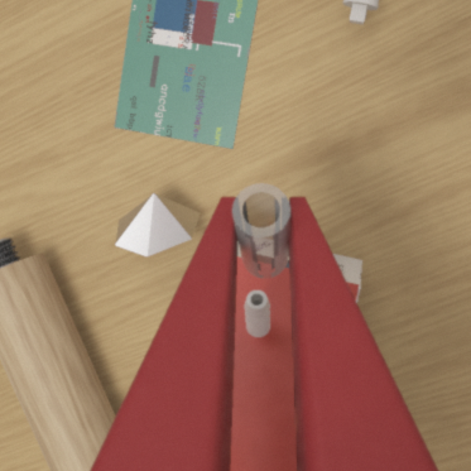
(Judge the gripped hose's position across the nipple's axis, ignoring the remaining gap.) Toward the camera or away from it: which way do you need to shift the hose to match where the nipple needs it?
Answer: Toward
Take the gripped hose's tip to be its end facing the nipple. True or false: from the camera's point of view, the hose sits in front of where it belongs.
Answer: False
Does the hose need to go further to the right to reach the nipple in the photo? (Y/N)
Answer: N
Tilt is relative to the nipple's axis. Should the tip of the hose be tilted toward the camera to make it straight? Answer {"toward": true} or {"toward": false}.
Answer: {"toward": true}
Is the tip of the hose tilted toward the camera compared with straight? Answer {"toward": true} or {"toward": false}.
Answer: {"toward": false}
